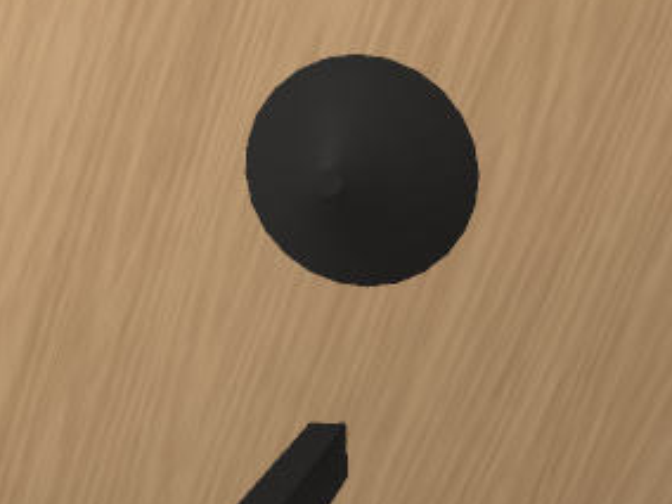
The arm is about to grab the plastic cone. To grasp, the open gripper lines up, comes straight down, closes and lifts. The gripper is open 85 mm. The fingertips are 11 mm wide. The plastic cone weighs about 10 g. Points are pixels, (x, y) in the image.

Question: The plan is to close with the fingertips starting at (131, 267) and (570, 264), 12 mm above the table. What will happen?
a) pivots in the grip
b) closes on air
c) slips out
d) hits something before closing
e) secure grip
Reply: b
